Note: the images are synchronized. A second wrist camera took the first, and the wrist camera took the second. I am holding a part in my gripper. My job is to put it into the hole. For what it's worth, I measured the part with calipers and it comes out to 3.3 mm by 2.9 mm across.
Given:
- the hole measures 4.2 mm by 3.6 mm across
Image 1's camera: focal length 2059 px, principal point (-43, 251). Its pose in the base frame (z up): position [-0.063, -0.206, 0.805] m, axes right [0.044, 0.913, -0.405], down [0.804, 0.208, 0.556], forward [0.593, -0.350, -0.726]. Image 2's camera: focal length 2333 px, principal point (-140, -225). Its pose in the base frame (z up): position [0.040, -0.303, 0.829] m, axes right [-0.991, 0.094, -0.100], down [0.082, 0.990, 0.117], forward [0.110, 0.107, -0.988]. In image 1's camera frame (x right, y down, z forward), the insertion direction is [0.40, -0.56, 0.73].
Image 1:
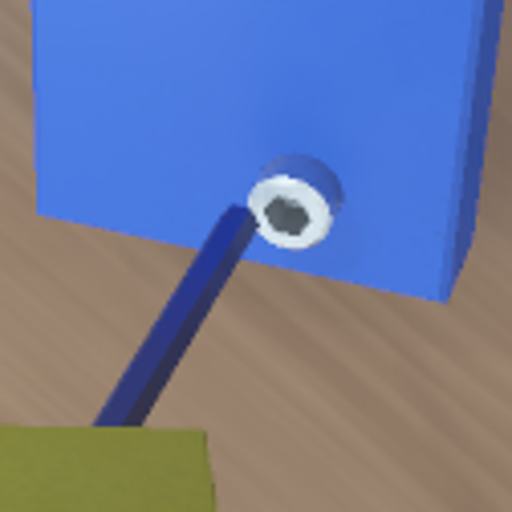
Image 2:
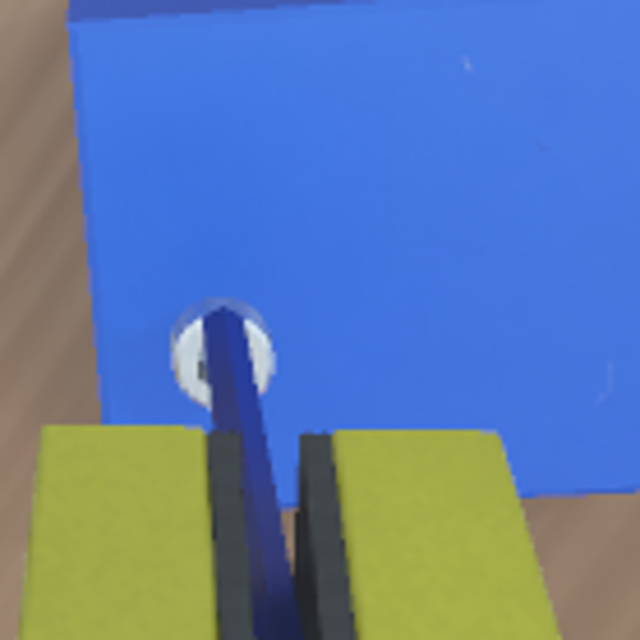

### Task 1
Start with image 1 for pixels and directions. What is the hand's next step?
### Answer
Roll the part 3 degrees anticlockwise, as seen from its rear end. Move the part 0.3 cm to the right and 0.1 cm nearer to the camera. Then guide it straight in.

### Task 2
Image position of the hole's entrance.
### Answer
(287, 216)

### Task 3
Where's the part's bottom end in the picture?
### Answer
(241, 219)

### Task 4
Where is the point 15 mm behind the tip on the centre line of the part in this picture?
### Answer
(177, 325)

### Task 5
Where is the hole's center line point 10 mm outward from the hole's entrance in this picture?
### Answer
(250, 285)

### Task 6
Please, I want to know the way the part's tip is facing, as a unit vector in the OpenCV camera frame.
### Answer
[0.43, -0.55, 0.72]

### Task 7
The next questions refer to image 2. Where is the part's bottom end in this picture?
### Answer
(223, 328)

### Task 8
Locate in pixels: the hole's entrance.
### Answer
(223, 364)

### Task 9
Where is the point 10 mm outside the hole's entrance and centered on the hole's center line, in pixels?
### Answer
(232, 420)

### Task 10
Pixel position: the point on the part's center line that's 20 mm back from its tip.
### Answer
(239, 436)

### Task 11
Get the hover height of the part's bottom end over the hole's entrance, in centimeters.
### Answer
0.2 cm

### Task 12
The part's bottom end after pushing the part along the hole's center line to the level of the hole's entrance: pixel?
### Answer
(221, 319)

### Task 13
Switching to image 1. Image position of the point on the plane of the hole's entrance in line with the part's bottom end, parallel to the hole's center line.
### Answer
(248, 206)

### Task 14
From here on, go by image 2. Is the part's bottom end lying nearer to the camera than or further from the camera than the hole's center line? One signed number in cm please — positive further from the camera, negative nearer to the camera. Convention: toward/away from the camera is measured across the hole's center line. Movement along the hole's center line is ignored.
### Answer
-0.3

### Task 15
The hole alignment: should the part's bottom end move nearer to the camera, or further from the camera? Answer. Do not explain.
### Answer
Further
